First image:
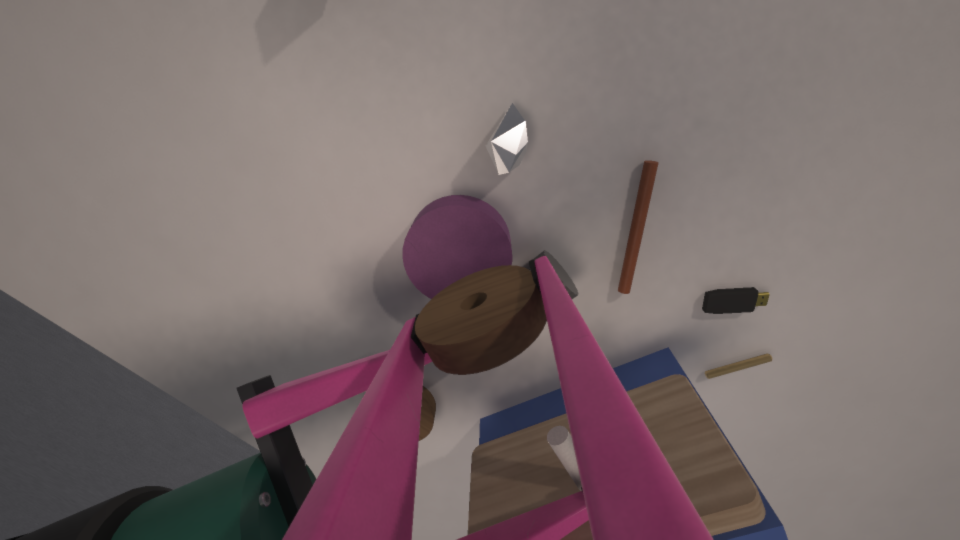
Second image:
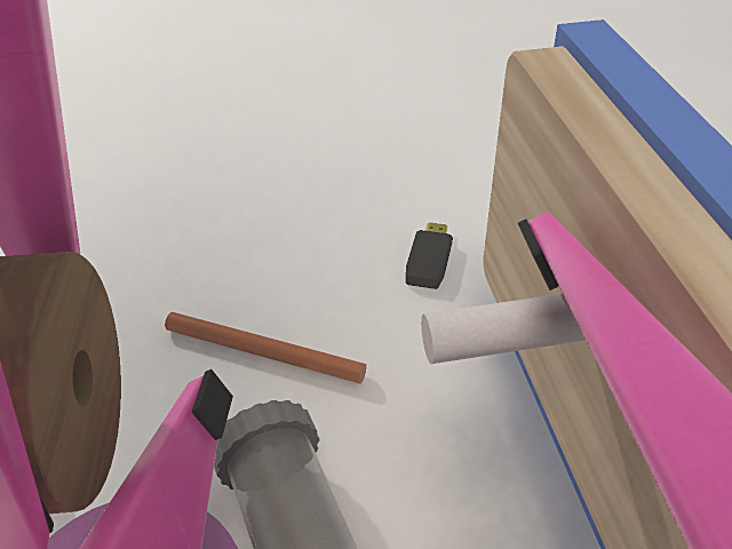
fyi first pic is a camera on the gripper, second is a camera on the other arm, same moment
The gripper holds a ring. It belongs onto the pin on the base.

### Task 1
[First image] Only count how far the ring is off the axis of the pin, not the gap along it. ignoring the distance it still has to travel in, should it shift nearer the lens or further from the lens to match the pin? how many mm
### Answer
further from the lens, 3.0 mm

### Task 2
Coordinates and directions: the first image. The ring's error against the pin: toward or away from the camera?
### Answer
Toward

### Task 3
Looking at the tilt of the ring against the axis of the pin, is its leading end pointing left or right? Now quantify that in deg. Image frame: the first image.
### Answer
left, 5.2°

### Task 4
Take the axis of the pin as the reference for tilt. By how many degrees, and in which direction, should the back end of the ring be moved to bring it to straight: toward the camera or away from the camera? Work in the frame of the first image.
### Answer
1.9°, away from the camera

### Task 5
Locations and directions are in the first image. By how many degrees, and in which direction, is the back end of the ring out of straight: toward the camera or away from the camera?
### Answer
1.9°, toward the camera
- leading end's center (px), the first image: [487, 329]
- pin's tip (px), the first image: [557, 435]
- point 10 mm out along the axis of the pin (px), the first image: [547, 419]
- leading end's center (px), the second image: [83, 378]
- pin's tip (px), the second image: [427, 338]
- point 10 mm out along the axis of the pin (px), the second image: [375, 346]
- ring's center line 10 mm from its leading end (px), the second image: [25, 382]
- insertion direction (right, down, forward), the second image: [0.98, -0.14, 0.11]
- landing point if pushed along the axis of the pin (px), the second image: [427, 327]
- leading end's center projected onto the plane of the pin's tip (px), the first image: [558, 441]

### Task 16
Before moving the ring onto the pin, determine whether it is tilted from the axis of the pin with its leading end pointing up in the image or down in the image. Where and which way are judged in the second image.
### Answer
down

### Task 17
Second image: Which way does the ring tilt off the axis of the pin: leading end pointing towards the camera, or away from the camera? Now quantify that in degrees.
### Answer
towards, 3.5°

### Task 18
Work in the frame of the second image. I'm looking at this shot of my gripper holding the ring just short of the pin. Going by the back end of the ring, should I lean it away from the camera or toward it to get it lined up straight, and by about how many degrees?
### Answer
Toward the camera, 3.5°
